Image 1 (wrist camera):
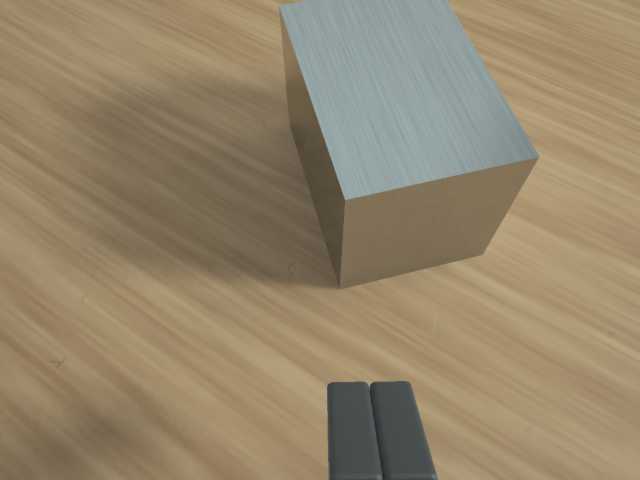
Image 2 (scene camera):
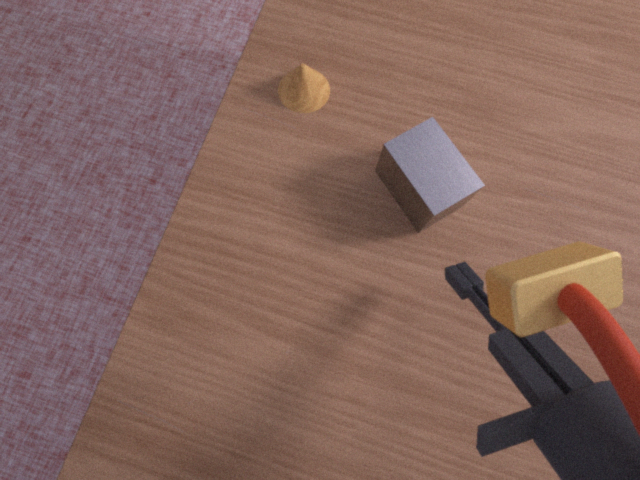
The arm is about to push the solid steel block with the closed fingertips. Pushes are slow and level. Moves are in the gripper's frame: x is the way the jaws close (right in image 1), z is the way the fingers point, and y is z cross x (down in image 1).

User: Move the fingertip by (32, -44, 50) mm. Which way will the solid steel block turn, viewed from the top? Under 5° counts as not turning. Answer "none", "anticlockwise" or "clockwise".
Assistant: anticlockwise

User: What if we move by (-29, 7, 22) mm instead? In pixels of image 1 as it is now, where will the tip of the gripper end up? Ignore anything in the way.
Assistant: (252, 375)

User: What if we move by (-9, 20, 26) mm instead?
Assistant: (326, 406)
